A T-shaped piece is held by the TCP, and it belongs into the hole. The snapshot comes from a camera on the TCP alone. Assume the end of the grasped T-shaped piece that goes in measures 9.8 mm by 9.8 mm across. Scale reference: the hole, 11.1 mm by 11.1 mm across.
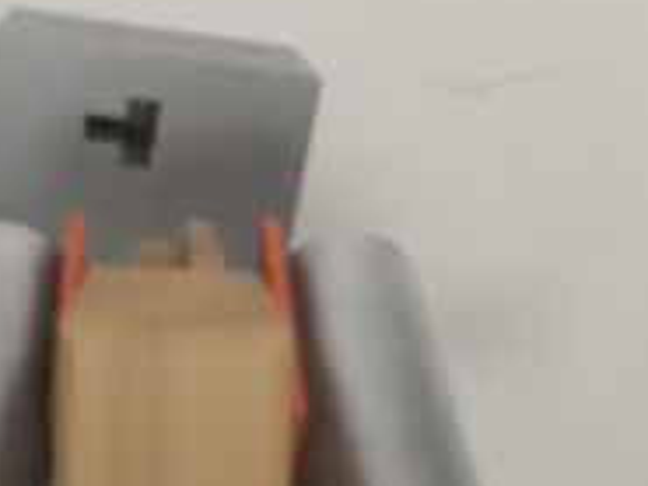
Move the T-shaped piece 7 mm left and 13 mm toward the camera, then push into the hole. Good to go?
No. Tilt the T-shaped piece's rear end 13.7° away from the camera, pivoting on its tip. Turn it 6.9° clockwise, as seen from its rear end. Then make that move, and push it straight in.
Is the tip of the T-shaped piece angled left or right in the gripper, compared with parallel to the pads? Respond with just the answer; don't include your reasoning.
Right
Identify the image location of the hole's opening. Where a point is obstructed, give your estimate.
(119, 132)
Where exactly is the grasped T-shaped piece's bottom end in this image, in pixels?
(173, 254)
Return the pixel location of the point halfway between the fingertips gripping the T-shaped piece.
(169, 309)
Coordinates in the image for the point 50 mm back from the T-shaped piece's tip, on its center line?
(172, 333)
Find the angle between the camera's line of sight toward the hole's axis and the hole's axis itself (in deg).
14.6°
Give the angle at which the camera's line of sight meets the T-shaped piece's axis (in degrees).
8.0°
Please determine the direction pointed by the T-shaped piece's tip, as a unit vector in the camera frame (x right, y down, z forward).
[0.06, -0.01, 1.00]
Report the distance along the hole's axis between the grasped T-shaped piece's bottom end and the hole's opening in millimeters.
Unclear when looking along the axis: about 9 to 26 mm. A side view would settle it.
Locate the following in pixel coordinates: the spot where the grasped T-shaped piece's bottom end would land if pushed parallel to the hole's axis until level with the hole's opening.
(168, 210)
